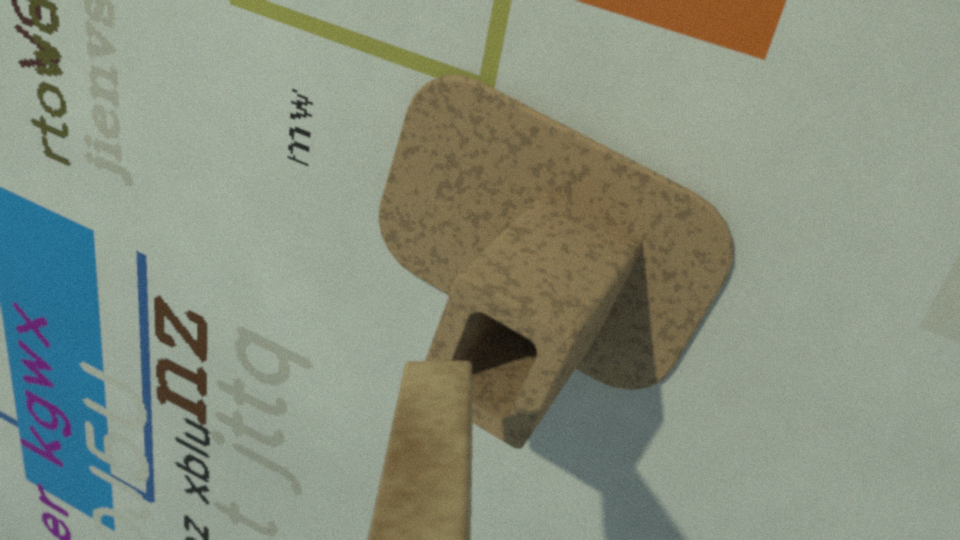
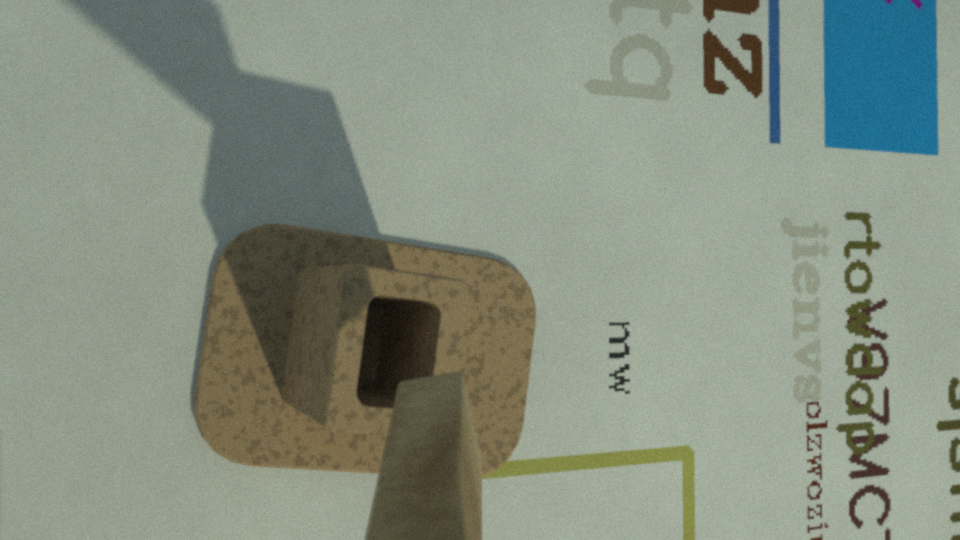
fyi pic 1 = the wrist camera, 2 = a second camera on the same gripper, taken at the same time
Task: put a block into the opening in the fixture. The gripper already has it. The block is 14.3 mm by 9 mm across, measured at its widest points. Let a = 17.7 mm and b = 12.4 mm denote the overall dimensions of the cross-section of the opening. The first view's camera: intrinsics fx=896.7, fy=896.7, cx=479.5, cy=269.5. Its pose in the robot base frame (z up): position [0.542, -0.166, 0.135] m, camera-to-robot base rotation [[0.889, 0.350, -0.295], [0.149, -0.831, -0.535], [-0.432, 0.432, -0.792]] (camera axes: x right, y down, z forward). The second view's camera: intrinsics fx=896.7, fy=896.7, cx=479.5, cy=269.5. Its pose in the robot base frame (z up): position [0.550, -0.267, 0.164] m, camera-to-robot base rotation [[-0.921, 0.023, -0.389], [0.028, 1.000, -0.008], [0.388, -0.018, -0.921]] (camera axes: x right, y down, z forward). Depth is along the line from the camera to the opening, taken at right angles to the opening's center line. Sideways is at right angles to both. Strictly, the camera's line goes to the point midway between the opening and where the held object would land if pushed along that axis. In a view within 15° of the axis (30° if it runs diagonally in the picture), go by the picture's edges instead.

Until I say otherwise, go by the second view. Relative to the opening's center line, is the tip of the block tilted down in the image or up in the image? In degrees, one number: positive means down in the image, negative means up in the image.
-23
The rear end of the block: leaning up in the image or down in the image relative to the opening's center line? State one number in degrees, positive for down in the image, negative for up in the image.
23
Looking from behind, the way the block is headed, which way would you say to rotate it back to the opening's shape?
Clockwise.
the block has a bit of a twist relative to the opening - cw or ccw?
ccw
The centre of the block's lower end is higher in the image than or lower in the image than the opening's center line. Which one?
lower
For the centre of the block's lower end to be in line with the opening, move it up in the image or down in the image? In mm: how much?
up, 8 mm
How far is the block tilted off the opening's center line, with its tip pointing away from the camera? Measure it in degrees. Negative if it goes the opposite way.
16
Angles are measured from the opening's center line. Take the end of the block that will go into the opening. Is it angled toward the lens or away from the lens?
Away from the lens
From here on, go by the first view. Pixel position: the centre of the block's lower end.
[439, 408]
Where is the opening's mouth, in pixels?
[489, 366]
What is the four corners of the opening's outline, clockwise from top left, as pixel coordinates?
[472, 306], [541, 346], [505, 422], [441, 384]
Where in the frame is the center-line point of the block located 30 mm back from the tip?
[426, 532]
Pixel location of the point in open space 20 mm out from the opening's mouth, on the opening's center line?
[430, 438]
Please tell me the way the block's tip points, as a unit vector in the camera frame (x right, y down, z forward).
[0.00, -0.28, 0.96]
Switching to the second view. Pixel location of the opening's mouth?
[399, 353]
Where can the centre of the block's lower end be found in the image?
[440, 423]
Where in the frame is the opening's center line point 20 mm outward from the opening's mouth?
[443, 363]
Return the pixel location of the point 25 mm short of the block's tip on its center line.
[431, 524]
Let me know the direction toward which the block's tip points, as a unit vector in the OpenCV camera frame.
[0.00, -0.28, 0.96]
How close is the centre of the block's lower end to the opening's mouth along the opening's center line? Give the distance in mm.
22 mm
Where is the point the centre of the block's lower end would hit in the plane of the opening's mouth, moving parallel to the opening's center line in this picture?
[392, 403]
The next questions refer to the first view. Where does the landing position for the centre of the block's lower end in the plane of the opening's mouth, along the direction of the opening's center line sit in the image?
[505, 330]
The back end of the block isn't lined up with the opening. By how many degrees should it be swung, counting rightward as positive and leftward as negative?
-14°
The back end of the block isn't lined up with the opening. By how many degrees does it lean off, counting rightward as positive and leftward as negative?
+14°
